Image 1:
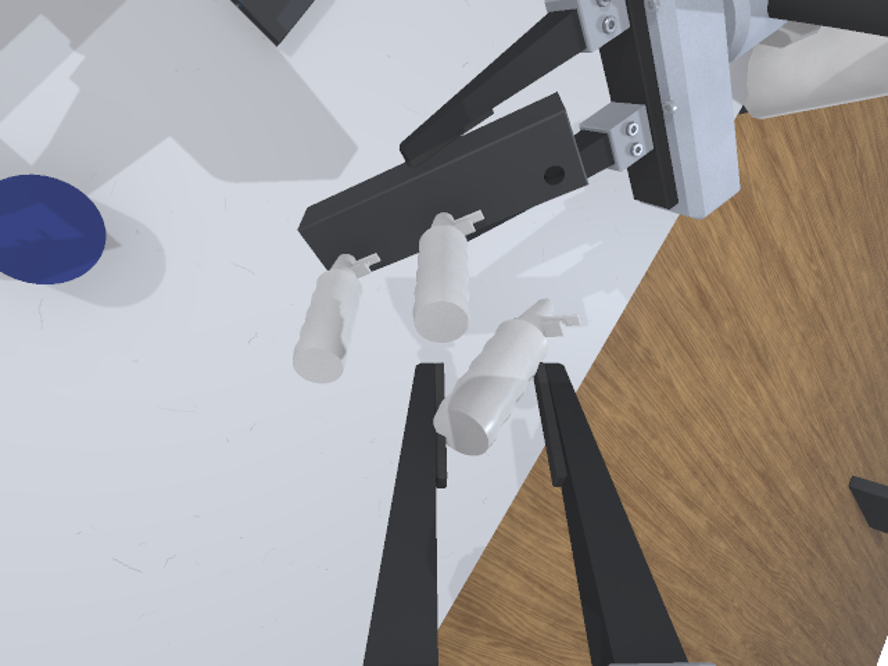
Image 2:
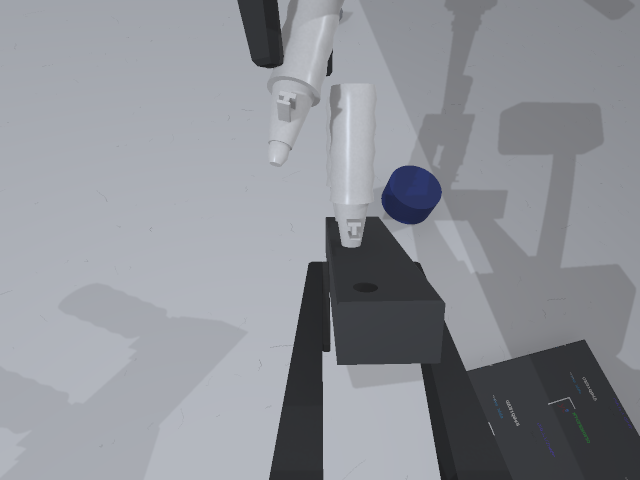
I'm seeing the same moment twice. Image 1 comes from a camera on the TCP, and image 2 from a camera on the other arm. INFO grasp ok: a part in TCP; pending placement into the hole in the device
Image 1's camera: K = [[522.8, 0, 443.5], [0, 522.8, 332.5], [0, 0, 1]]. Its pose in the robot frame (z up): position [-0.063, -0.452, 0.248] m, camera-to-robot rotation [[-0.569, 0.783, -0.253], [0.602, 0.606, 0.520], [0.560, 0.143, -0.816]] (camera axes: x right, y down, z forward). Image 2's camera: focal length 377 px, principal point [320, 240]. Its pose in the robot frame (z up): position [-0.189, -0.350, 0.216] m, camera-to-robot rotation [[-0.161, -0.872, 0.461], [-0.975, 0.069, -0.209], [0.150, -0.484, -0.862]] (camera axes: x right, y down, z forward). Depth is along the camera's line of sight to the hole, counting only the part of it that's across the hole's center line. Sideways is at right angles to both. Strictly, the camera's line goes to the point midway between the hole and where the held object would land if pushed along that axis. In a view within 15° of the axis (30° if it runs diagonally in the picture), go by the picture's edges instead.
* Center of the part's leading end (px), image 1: [547, 303]
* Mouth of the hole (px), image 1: [554, 175]
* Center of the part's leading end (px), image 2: [275, 164]
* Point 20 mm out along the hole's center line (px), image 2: [367, 207]
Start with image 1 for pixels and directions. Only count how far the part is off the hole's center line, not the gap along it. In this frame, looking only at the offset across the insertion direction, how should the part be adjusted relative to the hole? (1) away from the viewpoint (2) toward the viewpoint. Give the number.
2
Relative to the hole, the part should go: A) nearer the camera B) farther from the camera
A
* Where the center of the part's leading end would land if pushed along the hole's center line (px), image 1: [535, 249]
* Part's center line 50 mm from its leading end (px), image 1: [471, 416]
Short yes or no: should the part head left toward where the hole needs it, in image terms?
No
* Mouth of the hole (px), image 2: [365, 287]
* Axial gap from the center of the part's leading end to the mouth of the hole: 29.0 mm
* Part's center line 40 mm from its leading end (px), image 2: [310, 28]
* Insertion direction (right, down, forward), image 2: [0.01, 0.96, 0.27]
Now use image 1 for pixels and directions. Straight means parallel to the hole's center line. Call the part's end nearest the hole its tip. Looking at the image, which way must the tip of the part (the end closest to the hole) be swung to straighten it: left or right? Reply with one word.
left
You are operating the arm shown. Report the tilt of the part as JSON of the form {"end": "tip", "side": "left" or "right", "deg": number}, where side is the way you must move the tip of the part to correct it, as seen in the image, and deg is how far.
{"end": "tip", "side": "left", "deg": 25}
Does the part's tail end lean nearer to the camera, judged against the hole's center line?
Yes
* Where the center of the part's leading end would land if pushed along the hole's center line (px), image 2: [279, 269]
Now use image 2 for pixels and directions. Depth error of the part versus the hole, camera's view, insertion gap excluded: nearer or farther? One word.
farther
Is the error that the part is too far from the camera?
Yes
